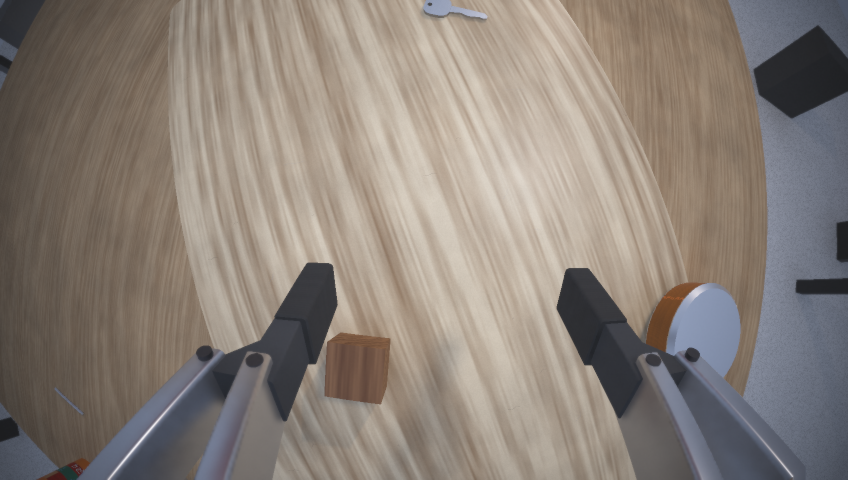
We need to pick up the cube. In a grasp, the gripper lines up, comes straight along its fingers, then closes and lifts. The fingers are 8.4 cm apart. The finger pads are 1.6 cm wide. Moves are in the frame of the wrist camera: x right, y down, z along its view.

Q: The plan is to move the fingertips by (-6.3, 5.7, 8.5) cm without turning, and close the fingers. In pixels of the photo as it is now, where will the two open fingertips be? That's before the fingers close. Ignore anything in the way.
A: (279, 351) and (405, 360)

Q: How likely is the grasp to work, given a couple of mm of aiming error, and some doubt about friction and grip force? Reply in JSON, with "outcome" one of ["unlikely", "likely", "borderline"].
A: {"outcome": "likely"}

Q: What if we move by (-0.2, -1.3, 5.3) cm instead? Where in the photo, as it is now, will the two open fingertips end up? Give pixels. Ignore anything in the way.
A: (356, 247) and (518, 251)

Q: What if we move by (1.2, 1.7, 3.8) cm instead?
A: (381, 310) and (552, 311)

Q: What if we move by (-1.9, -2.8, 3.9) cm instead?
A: (318, 216) and (493, 220)

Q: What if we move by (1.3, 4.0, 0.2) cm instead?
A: (374, 386) and (580, 381)

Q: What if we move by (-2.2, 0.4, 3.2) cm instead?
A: (308, 284) and (488, 289)

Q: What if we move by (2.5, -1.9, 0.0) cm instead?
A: (403, 234) and (616, 240)

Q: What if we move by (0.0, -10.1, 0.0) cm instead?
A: (345, 34) and (546, 43)
